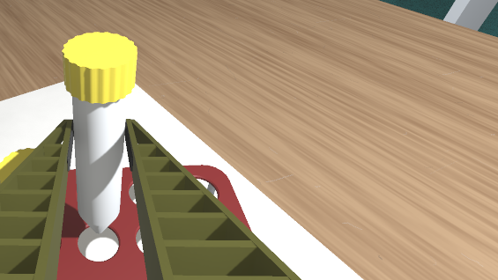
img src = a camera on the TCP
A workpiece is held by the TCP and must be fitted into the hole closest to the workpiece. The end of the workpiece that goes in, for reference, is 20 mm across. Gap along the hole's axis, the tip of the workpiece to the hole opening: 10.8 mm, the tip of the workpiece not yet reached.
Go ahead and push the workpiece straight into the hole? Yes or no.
Yes. It's lined up and straight, so slide it straight in.
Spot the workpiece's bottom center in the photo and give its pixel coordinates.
[98, 229]
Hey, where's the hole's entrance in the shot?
[98, 241]
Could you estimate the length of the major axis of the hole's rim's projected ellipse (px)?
41 px
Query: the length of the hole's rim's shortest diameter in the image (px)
37 px
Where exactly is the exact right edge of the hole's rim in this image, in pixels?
[118, 241]
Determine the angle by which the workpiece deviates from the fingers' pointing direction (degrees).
74°
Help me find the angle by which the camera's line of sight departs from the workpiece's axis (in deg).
33°
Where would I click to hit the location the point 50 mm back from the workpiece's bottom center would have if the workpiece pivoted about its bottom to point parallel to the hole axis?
[99, 160]
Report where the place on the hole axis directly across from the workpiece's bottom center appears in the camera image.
[98, 229]
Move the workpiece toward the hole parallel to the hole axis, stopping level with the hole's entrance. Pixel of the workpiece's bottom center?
[98, 241]
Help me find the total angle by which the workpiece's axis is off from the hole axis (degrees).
0°
